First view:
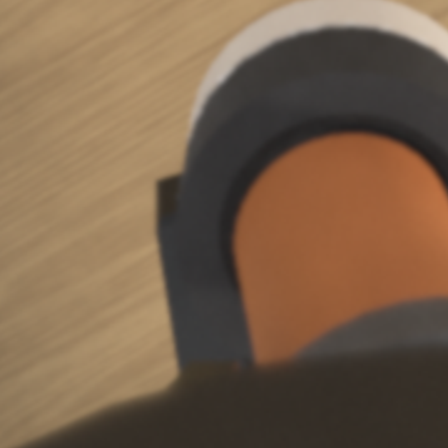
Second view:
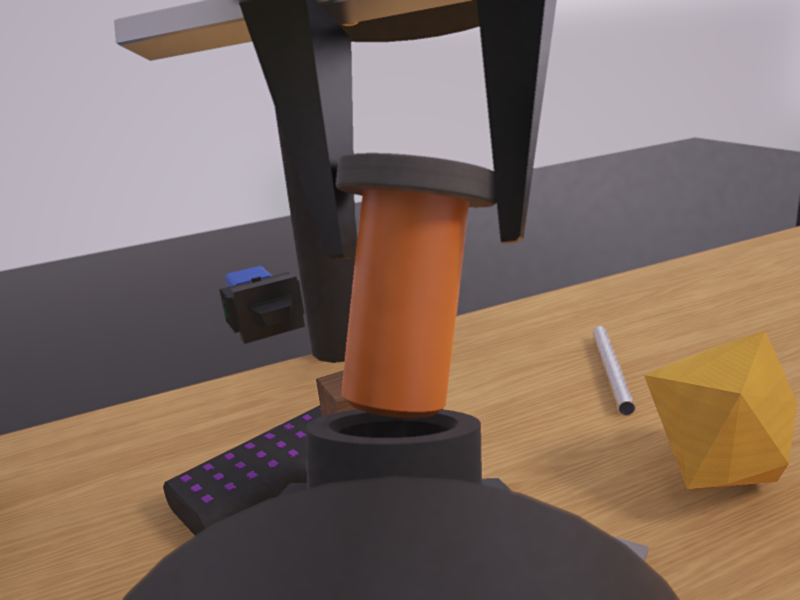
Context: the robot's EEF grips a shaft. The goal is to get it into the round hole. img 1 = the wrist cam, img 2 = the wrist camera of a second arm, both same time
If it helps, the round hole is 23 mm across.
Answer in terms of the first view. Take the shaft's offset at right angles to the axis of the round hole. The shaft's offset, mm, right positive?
-0.6 mm

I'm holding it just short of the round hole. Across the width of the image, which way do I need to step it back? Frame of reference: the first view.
To the right.

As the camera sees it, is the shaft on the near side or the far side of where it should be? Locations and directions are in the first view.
the near side

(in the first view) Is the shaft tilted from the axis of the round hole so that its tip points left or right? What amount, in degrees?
8° left

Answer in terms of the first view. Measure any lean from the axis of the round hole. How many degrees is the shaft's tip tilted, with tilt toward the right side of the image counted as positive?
-8°
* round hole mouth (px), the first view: [348, 232]
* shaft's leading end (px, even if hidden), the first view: [341, 227]
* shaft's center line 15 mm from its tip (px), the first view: [365, 300]
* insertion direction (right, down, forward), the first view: [-0.09, -0.26, 0.96]
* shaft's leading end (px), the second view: [392, 406]
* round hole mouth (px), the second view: [393, 423]
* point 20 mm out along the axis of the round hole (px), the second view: [391, 326]
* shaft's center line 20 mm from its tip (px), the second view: [403, 312]
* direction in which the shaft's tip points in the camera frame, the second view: [-0.11, 0.99, 0.06]
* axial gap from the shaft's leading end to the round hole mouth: 0.0030 m
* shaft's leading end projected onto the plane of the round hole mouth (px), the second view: [393, 420]
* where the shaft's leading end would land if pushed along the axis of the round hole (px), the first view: [341, 213]

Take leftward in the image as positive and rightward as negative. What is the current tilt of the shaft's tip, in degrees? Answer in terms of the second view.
7°

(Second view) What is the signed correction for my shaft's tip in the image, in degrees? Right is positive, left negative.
7°
